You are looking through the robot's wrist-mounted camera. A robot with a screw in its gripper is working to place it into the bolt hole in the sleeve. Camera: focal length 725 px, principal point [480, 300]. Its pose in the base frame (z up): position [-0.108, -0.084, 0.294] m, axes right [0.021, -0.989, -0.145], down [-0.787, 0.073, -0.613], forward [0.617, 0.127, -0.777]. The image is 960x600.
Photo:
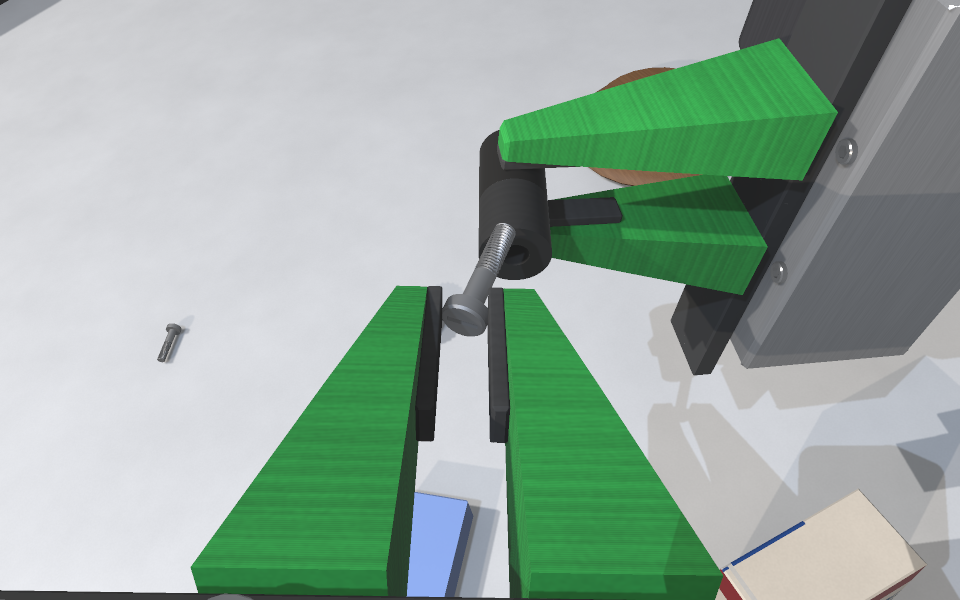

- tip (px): [505, 230]
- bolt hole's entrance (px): [515, 255]
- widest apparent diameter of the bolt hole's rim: 29 px
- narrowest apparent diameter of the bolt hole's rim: 20 px
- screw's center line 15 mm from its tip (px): [476, 292]
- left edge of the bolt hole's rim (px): [500, 255]
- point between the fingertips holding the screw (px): [465, 302]
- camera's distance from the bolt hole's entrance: 13.9 cm
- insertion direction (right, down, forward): [0.00, -0.75, 0.66]
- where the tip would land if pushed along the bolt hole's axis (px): [505, 212]
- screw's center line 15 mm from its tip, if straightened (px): [507, 294]
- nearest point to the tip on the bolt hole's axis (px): [515, 273]

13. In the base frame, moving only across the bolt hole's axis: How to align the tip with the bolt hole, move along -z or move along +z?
-z

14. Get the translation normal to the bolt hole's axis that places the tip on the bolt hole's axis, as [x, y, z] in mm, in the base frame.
[-0.5, -0.7, -11.1]

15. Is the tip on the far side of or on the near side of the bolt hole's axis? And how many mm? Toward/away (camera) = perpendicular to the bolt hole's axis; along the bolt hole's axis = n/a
11.0 mm to the near side

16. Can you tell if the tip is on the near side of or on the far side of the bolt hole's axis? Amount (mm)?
11.0 mm to the near side

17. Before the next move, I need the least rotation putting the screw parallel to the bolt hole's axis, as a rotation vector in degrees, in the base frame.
[1, -1, 20]

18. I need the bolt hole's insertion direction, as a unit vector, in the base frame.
[1.00, 0.02, -0.05]

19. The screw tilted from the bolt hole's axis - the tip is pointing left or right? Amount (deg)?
20° right

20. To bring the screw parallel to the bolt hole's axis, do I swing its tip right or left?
left

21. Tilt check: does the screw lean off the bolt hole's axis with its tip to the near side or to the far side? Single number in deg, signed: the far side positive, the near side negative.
-1
